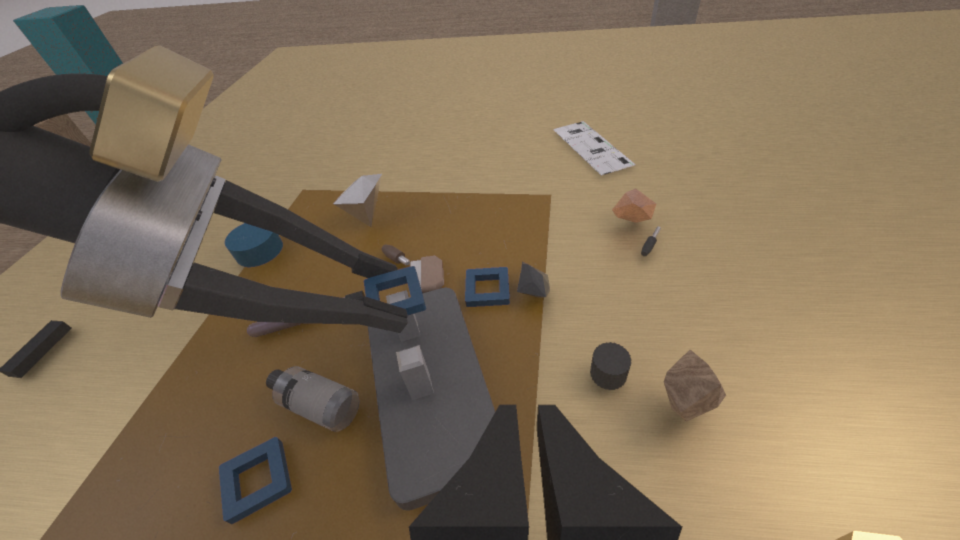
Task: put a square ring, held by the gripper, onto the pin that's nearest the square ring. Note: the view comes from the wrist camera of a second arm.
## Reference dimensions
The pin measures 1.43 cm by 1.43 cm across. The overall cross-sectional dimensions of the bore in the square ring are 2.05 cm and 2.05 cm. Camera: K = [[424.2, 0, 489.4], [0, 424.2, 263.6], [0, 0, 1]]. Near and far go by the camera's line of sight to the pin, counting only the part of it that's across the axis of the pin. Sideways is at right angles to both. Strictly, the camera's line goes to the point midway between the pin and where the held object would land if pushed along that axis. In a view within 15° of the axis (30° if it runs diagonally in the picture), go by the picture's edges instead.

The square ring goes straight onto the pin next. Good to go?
Yes. It's lined up and straight, so slide it straight on.
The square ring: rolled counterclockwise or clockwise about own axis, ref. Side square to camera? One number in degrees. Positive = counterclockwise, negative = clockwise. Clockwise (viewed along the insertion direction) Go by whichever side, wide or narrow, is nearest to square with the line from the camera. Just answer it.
-7
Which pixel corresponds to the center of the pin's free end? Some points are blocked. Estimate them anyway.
x=397, y=298
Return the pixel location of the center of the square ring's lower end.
x=395, y=298
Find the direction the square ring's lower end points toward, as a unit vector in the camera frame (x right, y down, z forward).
[0.09, 0.70, 0.71]
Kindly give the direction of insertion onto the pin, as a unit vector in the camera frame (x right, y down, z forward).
[0.08, 0.70, 0.71]
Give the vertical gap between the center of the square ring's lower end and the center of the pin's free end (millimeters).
0 mm
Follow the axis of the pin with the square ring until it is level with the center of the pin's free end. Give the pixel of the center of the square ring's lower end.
x=395, y=298
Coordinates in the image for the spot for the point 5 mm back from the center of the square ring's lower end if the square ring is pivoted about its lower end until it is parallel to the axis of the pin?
x=393, y=293
